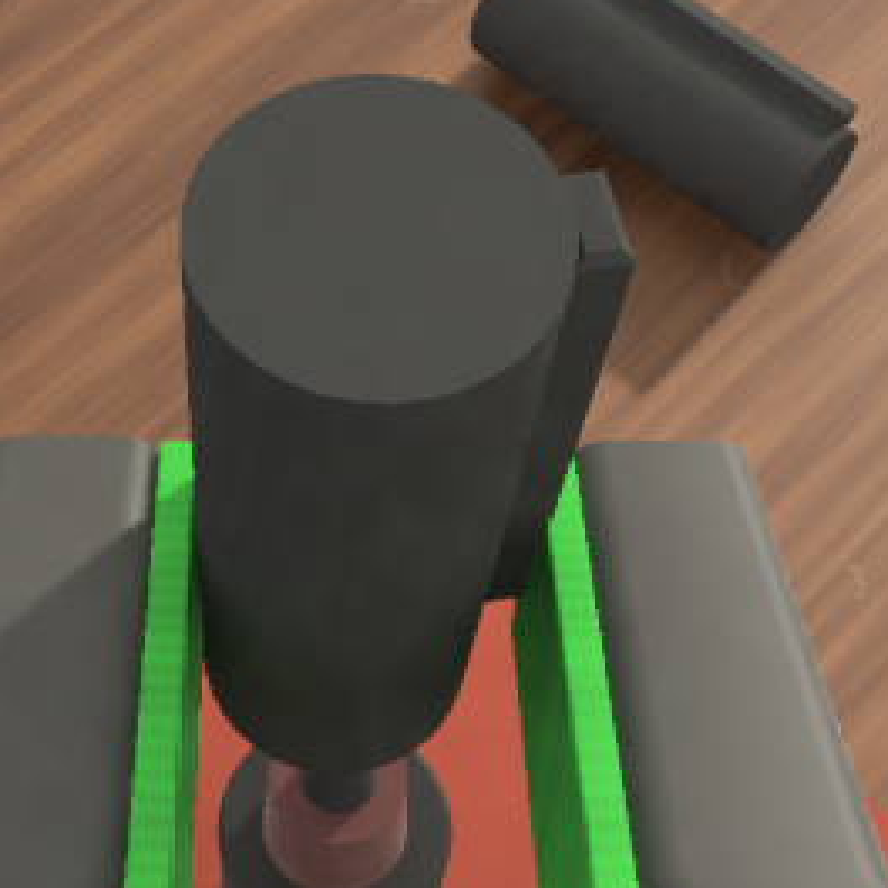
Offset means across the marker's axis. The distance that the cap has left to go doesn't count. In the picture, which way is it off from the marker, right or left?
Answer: left

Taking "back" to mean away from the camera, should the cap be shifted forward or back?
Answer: back

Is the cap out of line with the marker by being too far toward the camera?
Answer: Yes
